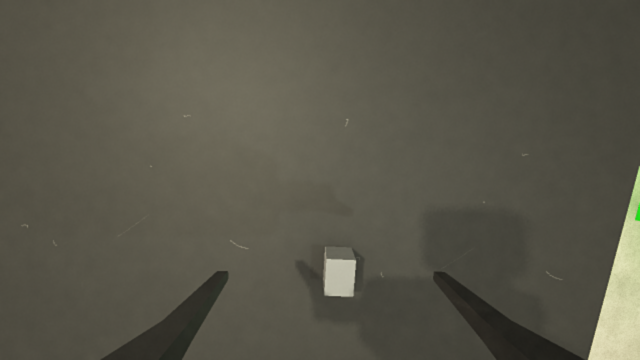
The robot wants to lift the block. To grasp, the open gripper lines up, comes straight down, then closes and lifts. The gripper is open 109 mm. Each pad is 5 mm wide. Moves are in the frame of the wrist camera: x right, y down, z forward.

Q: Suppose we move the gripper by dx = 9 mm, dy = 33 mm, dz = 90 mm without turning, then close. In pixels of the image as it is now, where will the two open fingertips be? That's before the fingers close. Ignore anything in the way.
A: (273, 275) and (399, 276)

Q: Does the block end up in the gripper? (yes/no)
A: yes

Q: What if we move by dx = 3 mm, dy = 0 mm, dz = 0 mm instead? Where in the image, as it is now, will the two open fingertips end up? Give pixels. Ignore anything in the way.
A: (233, 274) and (438, 274)

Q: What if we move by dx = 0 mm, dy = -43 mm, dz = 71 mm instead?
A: (258, 189) and (396, 190)

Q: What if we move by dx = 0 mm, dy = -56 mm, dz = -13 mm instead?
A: (219, 167) and (444, 170)

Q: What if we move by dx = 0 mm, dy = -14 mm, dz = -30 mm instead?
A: (203, 266) and (463, 267)

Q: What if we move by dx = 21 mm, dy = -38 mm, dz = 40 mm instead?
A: (279, 197) and (439, 198)

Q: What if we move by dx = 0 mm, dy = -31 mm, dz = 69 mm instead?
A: (258, 204) and (396, 205)

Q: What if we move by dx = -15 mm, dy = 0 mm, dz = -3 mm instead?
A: (197, 276) and (407, 277)

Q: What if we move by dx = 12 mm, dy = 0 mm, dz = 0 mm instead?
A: (251, 274) and (455, 275)
